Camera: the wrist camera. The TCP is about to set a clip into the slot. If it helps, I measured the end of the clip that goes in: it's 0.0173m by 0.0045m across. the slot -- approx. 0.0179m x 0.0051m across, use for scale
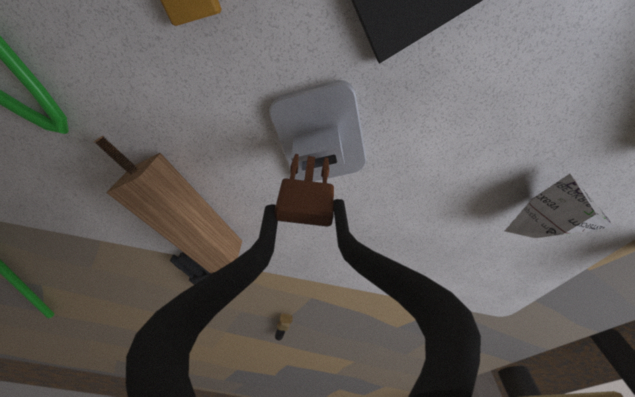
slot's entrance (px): x=318, y=162
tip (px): x=311, y=159
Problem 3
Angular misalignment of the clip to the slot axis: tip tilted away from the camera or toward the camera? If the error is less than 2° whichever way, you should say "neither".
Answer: neither
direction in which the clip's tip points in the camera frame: [0.05, -0.65, 0.76]
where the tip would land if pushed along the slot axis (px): x=311, y=157
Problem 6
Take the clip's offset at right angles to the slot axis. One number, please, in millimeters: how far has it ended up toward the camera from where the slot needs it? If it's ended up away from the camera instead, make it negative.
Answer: +2.8 mm
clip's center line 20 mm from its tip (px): x=307, y=186
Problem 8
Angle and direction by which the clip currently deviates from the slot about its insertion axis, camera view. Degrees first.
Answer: 21° clockwise
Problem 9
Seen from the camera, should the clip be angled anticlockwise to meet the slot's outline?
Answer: Yes
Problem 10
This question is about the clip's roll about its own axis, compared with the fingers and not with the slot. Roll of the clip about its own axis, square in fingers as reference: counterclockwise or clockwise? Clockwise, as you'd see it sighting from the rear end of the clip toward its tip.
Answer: clockwise
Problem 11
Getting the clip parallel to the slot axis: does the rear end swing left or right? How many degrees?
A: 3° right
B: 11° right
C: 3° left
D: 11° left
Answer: A
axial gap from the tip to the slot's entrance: 2.0 mm
